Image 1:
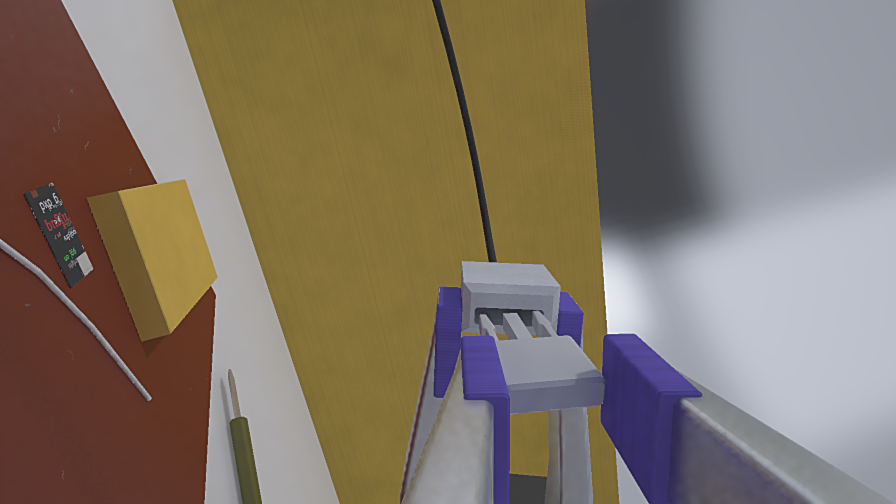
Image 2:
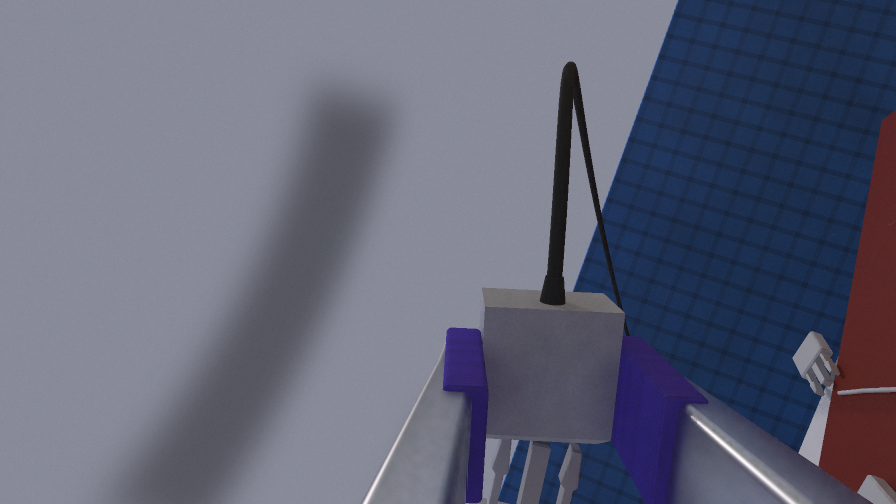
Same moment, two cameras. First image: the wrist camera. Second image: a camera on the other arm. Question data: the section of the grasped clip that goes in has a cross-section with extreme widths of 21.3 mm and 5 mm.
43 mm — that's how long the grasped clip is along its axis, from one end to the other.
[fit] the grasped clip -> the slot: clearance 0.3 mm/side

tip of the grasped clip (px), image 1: (509, 319)
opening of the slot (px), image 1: (508, 317)
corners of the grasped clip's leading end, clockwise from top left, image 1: (479, 314), (539, 310), (538, 325), (479, 329)
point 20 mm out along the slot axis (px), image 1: (516, 340)
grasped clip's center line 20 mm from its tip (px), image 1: (527, 350)
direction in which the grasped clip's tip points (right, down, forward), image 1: [-0.14, -0.29, 0.95]
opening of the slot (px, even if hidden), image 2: (541, 431)
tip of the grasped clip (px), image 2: (541, 440)
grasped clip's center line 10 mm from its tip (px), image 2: (532, 478)
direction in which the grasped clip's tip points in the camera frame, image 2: [0.19, -0.98, -0.09]
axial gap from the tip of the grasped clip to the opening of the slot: 2.1 mm
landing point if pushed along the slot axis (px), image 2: (542, 432)
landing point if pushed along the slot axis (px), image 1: (508, 317)
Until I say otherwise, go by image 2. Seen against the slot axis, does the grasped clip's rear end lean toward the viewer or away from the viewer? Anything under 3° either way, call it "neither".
toward
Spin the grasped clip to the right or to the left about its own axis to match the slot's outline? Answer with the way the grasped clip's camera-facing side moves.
right
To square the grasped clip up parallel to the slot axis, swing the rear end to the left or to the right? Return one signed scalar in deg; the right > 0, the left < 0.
7
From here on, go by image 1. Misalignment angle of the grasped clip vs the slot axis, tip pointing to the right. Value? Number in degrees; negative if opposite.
-6
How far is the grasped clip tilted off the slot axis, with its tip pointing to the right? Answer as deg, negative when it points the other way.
-6
